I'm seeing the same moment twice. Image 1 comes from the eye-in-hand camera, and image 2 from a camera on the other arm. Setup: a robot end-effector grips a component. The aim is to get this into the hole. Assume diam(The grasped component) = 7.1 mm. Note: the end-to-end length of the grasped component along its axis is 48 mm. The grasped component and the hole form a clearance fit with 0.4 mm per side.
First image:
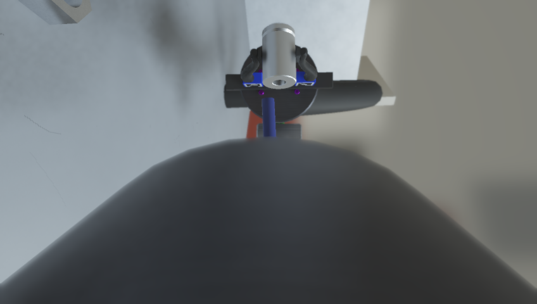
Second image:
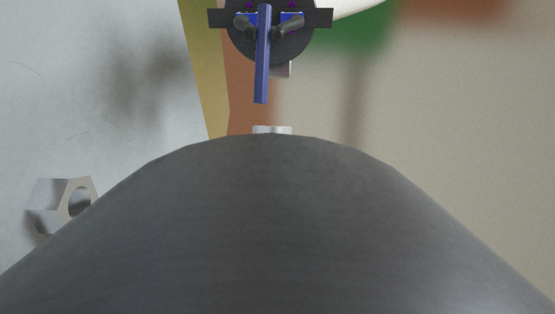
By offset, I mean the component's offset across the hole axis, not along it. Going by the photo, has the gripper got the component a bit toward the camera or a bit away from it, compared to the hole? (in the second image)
A bit away from the camera, 5.2 mm.

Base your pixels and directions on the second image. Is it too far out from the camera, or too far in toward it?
Too far out from the camera, 5.2 mm.

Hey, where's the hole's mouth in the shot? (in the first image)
x=279, y=82

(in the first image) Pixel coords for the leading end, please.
x=267, y=99

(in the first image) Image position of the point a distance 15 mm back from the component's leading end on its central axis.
x=269, y=125

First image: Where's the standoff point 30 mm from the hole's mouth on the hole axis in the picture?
x=280, y=132

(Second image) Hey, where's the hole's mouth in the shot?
x=272, y=126

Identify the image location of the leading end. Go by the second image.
x=260, y=103

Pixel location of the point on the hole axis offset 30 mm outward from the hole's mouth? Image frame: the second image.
x=273, y=66

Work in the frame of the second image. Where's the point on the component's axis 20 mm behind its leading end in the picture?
x=262, y=64

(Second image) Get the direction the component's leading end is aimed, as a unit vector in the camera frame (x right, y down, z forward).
[-0.06, 0.99, 0.13]

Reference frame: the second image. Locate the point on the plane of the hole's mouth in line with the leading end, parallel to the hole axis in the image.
x=259, y=125

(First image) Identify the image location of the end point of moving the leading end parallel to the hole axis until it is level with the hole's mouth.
x=267, y=79
